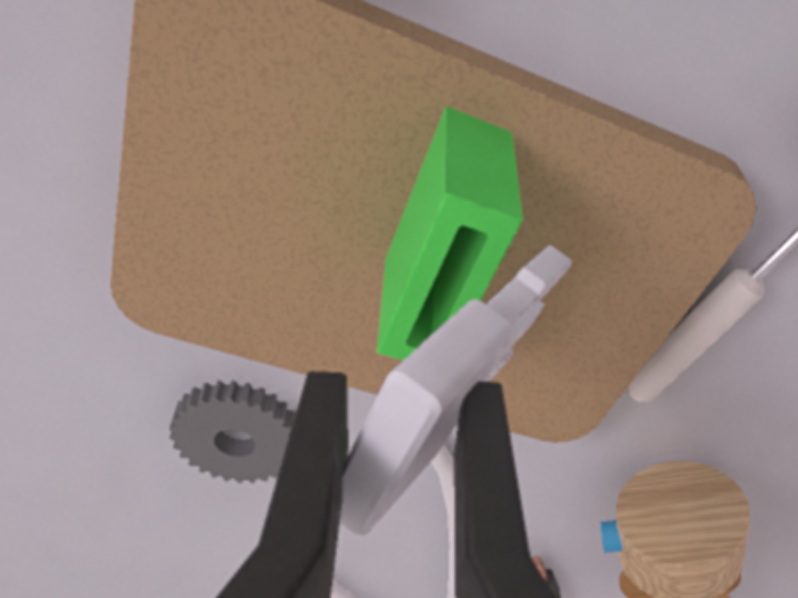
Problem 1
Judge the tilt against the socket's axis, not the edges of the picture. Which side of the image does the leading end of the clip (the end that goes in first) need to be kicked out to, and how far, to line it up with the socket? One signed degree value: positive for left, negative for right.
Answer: 27°
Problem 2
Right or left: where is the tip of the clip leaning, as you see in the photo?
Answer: right
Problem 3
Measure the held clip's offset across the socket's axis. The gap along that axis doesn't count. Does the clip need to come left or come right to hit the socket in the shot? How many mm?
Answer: Left, 15.0 mm
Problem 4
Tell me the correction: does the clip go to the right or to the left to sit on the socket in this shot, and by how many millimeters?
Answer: To the left, 15.0 millimeters
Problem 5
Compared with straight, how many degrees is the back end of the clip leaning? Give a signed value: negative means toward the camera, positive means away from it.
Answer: -12°
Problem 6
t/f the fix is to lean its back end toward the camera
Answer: false
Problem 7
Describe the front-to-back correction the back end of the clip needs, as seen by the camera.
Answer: Leaning away from the camera
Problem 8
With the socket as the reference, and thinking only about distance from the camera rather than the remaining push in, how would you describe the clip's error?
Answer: Further from the camera than the target
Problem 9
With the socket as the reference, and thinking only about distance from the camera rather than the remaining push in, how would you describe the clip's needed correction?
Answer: Closer to the camera
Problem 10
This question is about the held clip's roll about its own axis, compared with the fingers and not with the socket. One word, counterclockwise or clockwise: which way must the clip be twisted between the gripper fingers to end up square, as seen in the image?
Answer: counterclockwise
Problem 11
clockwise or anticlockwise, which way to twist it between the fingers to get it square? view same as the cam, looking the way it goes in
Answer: anticlockwise
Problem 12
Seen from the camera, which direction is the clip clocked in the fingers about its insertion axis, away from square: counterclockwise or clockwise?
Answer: clockwise
